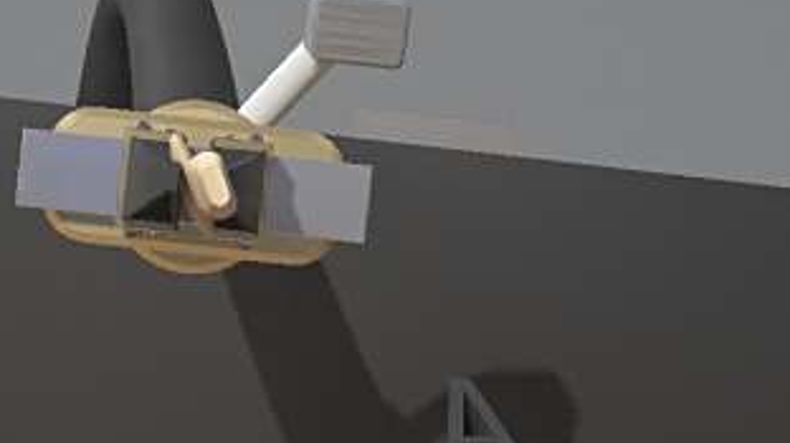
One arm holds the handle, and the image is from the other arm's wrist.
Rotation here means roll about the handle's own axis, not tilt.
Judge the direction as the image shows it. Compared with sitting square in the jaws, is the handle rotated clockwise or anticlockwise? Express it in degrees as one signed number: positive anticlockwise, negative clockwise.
26

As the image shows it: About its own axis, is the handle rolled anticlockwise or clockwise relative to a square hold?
anticlockwise

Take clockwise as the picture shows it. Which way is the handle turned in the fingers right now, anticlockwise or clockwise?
anticlockwise

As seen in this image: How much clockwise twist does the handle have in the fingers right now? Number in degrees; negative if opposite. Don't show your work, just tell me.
-26
